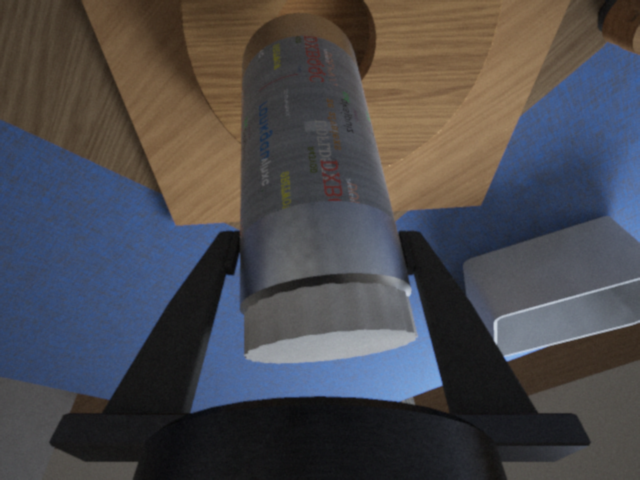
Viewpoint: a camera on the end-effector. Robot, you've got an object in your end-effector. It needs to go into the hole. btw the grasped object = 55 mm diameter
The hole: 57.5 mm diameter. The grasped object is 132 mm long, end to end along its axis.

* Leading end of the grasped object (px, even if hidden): (299, 70)
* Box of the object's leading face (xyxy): [246, 15, 350, 112]
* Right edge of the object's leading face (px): (350, 68)
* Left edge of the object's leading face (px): (247, 72)
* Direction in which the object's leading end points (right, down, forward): [-0.10, -0.88, 0.46]
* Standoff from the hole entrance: 29.0 mm
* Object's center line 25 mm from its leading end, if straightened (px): (302, 89)
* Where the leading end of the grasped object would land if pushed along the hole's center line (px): (296, 53)

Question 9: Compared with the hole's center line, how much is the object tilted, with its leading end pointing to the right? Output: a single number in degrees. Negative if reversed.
-0.4

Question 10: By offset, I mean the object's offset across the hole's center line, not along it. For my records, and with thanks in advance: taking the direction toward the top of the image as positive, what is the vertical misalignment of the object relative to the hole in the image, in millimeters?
-2.8 mm

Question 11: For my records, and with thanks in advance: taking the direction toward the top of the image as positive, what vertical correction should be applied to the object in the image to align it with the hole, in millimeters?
+2.8 mm

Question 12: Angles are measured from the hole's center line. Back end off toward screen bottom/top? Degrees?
Toward screen bottom, 18.3°

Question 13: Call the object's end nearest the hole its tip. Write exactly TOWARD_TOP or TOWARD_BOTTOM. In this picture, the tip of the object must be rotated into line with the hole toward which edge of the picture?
TOWARD_BOTTOM

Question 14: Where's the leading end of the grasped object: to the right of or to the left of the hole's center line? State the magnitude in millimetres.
15.9 mm left
